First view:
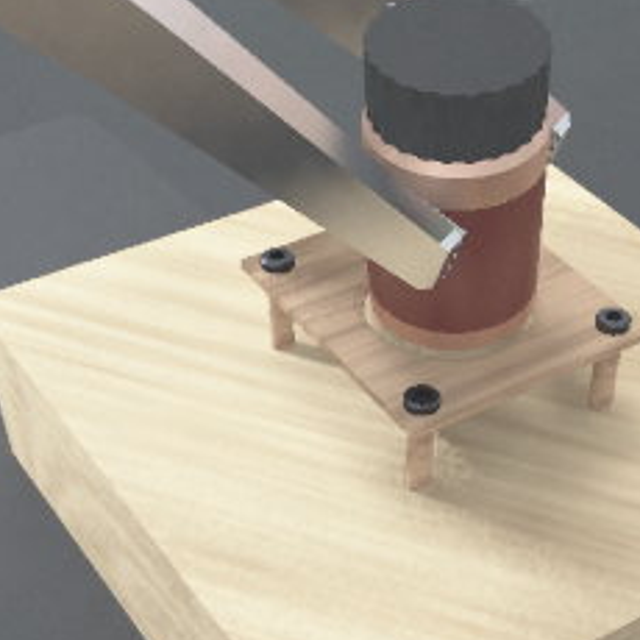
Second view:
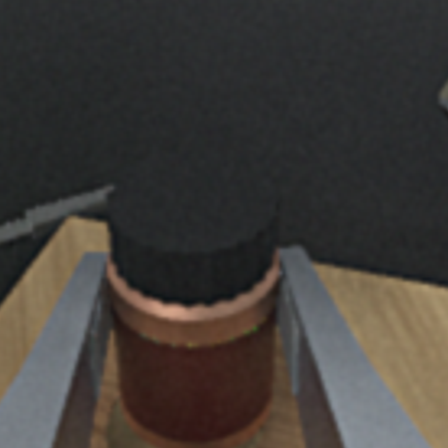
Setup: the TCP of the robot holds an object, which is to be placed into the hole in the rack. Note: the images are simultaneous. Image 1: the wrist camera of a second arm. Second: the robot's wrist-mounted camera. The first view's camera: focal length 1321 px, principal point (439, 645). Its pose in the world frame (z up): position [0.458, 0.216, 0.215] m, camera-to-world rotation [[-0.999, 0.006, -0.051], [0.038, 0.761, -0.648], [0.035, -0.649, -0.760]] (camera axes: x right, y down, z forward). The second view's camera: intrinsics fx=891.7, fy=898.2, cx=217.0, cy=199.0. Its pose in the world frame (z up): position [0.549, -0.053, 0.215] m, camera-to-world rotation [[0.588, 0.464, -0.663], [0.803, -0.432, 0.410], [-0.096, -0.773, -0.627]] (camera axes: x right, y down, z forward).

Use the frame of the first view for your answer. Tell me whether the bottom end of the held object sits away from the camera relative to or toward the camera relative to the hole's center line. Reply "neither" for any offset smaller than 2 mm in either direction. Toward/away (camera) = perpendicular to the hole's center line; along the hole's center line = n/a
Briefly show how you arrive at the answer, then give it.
The first view: leading end at (452, 301), hole at (448, 301)
The second view: leading end at (196, 399), hole at (183, 419)
Let g be the gap along the axis, d the offset away from the first view's camera, and s the offset to the right in the first view
s ≈ 0.7 mm
In the first view it looks 0.2 mm out along the axis: 0.82 g + 0.57 d = 0.2
In the second view it looks 3.5 mm across the axis (right is positive): -0.93 d - 0.37 s = 3.5
Solving: g = 3.1 mm, d = -4.0 mm
Final answer: toward

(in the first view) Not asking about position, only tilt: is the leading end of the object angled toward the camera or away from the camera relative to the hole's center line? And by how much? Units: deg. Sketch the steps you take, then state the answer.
Leading end at (452, 301)
50 mm back along its center line: (457, 56)
If it were straight, that would be at (465, 41)
The difference has a component of 14.3 px toward the camera
At about 2.89 px/mm, that's 14.3 / 2.89 = 4.9 mm
Its top leans asin(4.9 / 50) = 6° that way, so its leading end points away from the camera
Final answer: away, 6 degrees
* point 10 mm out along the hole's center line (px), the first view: (451, 257)
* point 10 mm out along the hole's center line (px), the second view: (177, 388)
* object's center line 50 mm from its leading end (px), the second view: (192, 209)
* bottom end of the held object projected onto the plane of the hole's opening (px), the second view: (198, 408)
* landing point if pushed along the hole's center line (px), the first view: (451, 314)

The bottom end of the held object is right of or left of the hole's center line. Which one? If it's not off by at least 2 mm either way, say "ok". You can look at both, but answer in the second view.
right
